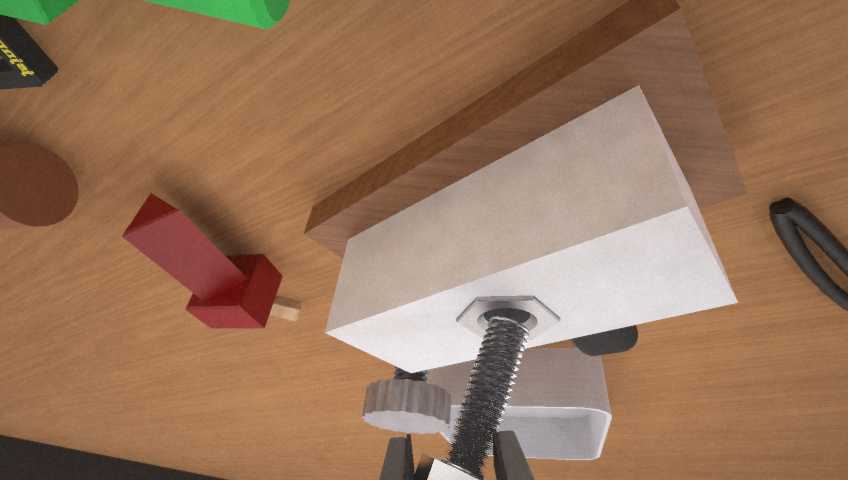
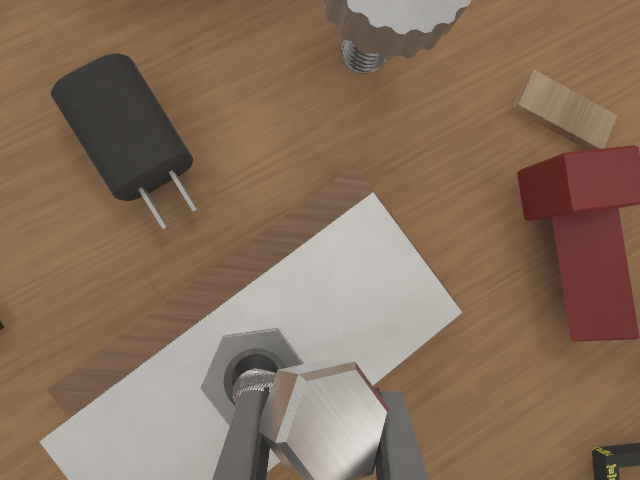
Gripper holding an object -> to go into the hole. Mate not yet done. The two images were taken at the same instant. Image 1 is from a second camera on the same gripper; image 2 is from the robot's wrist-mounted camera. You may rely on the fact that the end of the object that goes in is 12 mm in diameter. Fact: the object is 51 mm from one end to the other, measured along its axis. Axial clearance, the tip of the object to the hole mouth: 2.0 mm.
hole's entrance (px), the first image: (506, 322)
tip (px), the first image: (509, 324)
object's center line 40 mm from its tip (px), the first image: (461, 474)
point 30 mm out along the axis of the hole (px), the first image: (510, 432)
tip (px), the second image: (253, 391)
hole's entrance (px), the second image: (255, 380)
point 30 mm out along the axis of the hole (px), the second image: (250, 418)
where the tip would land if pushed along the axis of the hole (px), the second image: (253, 389)
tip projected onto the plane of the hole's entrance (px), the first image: (509, 318)
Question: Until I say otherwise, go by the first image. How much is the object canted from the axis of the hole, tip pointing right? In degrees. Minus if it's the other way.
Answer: 19
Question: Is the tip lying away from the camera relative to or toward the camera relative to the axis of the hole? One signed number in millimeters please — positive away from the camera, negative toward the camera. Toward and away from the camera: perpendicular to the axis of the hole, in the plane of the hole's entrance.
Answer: -2
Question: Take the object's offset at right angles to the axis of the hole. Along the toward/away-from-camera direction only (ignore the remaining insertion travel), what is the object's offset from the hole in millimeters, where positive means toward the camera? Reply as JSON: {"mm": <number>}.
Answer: {"mm": 2}
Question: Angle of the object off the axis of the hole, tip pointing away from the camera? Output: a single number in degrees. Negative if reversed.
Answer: -7
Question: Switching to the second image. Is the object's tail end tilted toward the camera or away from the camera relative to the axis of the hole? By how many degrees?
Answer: toward, 11°
